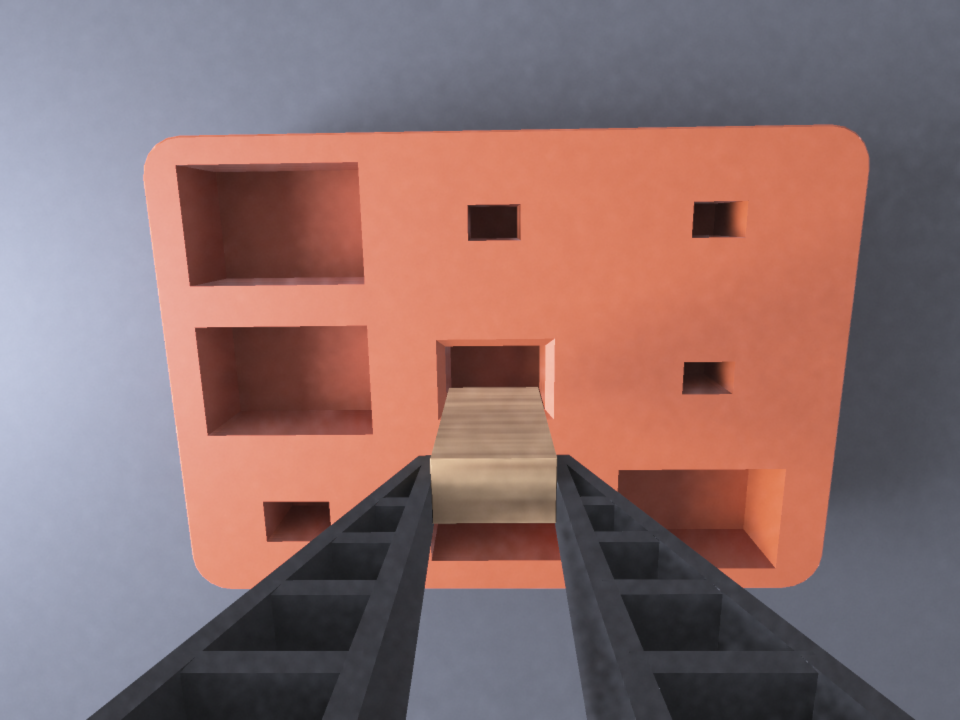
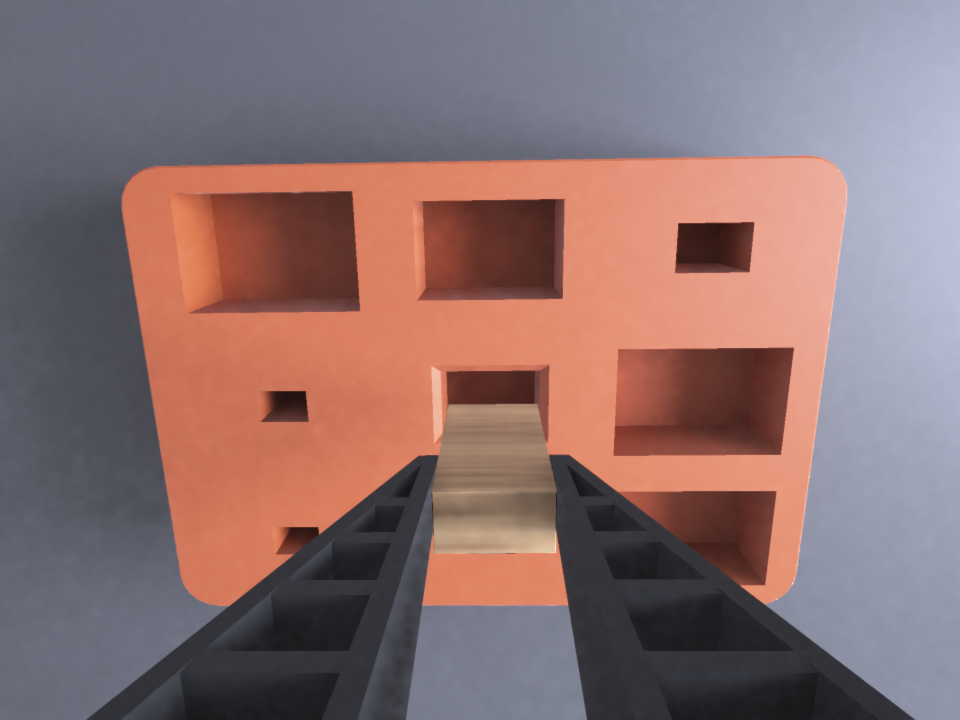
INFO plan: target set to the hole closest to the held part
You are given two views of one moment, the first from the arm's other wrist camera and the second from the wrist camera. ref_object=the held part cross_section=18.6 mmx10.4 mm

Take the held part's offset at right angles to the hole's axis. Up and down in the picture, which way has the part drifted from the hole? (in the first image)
Down
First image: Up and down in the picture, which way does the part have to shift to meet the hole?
Up
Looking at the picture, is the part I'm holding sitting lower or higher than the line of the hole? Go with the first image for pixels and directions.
lower
